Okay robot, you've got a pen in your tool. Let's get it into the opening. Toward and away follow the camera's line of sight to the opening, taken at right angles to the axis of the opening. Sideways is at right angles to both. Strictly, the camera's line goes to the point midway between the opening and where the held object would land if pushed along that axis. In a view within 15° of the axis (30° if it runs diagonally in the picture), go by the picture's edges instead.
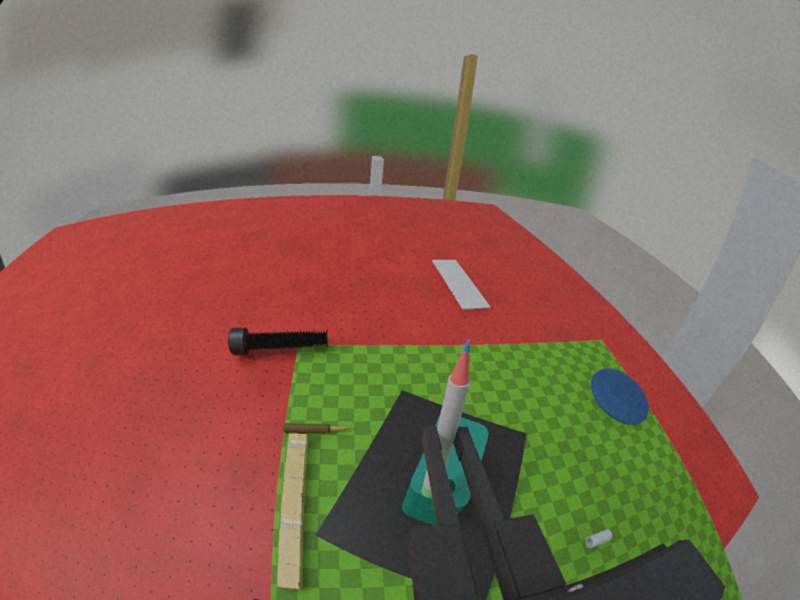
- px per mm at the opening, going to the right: 1.5
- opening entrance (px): (447, 485)
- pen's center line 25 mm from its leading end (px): (435, 469)
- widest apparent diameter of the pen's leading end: 12 px
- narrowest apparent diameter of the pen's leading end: 10 px
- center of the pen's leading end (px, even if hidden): (429, 492)
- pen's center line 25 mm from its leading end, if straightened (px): (437, 476)
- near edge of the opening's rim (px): (444, 492)
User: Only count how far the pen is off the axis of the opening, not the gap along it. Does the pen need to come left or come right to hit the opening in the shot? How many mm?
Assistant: Right, 8.2 mm
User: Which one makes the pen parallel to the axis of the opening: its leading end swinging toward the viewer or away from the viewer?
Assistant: away
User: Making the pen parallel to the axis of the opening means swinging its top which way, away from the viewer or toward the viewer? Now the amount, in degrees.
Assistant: 9 degrees toward
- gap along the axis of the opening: 7.3 mm
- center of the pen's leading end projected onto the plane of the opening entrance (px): (427, 496)
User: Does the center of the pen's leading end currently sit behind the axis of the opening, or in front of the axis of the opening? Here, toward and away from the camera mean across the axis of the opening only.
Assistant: in front
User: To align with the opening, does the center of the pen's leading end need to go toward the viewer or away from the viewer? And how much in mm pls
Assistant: 13.4 mm away
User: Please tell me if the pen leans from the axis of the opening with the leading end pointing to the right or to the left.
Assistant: right
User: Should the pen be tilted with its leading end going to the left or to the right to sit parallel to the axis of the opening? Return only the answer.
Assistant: left
